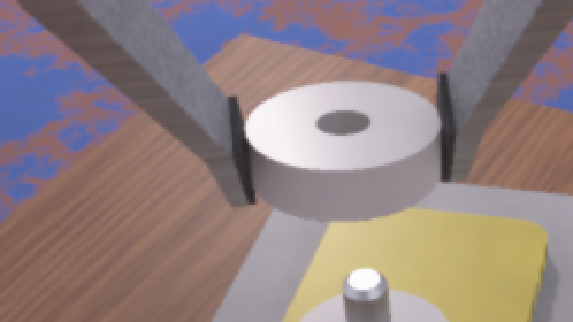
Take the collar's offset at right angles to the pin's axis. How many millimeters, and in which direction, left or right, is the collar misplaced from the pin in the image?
2 mm, left

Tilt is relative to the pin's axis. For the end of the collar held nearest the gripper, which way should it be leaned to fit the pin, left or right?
left

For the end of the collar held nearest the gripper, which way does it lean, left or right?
right

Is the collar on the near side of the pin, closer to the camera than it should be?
No

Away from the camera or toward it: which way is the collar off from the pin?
away

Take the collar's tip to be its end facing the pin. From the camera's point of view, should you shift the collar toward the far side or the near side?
The near side

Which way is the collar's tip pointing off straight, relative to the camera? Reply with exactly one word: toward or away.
toward
